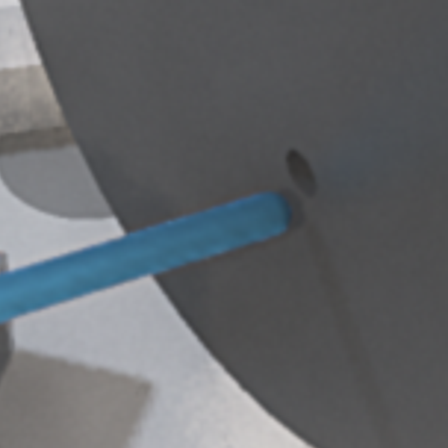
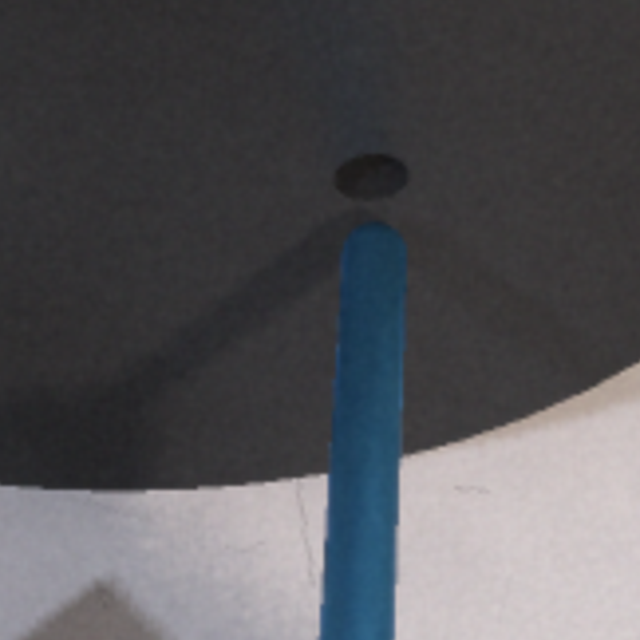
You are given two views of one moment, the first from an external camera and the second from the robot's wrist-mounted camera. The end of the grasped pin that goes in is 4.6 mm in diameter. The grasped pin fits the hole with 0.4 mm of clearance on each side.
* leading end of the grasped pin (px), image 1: (288, 208)
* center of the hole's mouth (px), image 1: (301, 173)
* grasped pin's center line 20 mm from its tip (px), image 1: (114, 262)
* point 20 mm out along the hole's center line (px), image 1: (136, 253)
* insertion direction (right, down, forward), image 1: [0.80, -0.37, 0.47]
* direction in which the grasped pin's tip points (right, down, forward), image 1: [0.85, -0.24, 0.47]
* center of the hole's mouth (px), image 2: (371, 177)
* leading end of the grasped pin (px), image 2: (376, 230)
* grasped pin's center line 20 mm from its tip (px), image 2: (364, 462)
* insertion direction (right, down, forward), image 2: [-0.08, -0.85, 0.51]
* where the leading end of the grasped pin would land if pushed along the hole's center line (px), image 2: (374, 210)
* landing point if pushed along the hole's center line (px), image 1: (301, 201)

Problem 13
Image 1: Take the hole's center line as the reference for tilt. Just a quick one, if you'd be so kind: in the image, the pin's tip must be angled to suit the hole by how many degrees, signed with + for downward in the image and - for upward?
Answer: -8°

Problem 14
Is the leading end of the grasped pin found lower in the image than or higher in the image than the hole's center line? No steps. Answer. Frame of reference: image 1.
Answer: lower

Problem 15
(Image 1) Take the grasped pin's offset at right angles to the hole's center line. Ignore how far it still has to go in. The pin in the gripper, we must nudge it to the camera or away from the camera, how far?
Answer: To the camera, 3 mm.

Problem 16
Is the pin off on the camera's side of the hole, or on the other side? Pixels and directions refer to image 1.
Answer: the other side

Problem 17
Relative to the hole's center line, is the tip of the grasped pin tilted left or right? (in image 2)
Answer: right

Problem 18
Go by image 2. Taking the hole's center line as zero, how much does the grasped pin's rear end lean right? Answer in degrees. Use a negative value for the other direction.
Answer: -6
